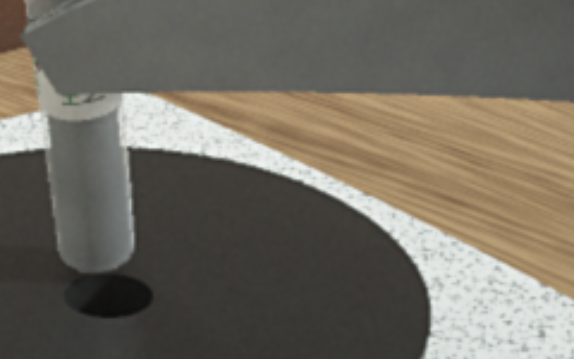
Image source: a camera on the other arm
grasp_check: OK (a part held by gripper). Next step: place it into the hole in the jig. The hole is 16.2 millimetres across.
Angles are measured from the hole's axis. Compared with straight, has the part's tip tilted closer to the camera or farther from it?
Farther from the camera.
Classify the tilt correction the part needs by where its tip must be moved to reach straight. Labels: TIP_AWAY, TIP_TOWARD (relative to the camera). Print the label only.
TIP_TOWARD
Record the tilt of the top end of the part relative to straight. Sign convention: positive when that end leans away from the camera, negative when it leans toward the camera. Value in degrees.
-13°
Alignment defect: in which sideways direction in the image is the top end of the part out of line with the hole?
Left
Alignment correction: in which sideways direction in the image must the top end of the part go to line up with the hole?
Right
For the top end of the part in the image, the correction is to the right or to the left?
right
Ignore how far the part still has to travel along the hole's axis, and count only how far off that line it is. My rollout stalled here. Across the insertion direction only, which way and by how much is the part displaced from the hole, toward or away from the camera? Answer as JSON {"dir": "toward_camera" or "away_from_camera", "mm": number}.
{"dir": "away_from_camera", "mm": 9.9}
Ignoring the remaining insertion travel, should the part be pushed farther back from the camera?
No.
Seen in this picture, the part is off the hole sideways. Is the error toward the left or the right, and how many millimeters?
Toward the left, 2.2 mm
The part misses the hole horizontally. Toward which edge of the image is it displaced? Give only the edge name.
left
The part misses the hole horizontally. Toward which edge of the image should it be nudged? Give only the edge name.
right
